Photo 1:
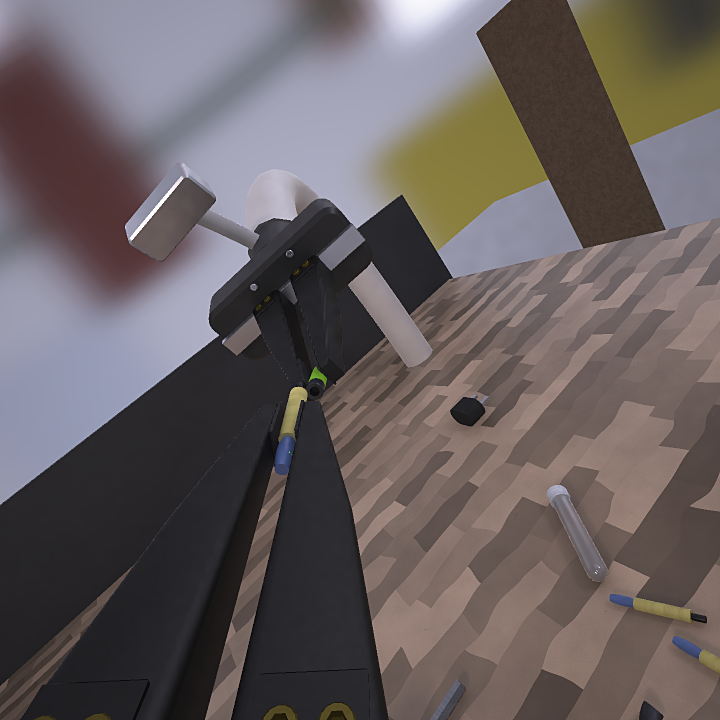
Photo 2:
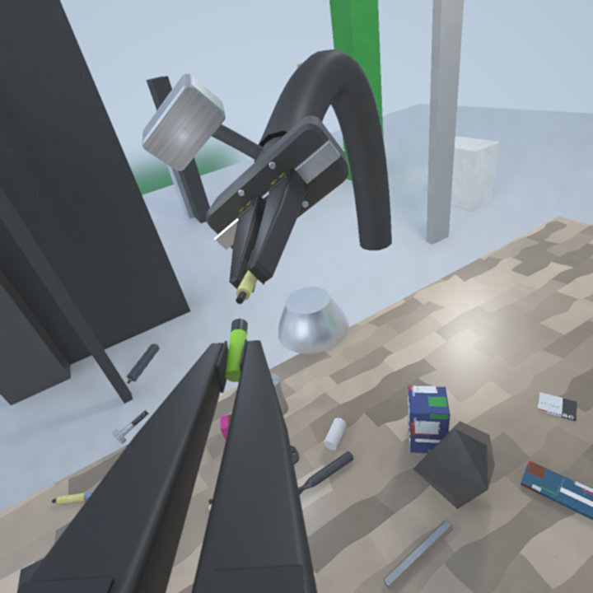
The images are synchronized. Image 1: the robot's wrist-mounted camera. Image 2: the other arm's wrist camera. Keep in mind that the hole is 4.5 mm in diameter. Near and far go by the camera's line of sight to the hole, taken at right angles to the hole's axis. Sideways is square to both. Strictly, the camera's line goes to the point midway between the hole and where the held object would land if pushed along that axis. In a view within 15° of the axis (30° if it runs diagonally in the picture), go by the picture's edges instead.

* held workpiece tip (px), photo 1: (300, 385)
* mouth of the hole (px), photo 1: (314, 391)
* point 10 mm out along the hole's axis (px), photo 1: (312, 398)
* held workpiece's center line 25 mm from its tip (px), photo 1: (292, 421)
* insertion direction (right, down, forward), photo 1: [0.01, -0.24, 0.97]
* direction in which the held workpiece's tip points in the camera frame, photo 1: [0.02, -0.48, 0.88]
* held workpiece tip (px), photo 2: (239, 301)
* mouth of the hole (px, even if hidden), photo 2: (239, 323)
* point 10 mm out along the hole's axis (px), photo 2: (241, 309)
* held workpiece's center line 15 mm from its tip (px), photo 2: (246, 286)
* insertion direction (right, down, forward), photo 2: [0.04, 0.66, -0.75]
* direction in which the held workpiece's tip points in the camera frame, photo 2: [-0.15, 0.51, -0.85]
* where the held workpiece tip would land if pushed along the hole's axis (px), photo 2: (238, 313)
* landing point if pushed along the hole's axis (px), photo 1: (303, 380)

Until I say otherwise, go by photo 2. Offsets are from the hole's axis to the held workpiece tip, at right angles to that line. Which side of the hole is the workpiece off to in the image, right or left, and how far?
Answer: Left, 1.3 mm

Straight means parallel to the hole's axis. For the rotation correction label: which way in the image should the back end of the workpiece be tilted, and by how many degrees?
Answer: Left, 12°

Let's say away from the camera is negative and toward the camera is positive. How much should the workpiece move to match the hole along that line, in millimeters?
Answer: -7.0 mm

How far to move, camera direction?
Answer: 7.0 mm away from the camera.

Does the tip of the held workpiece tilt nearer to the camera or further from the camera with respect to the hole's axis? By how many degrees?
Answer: 9° nearer

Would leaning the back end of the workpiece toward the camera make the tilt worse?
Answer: No
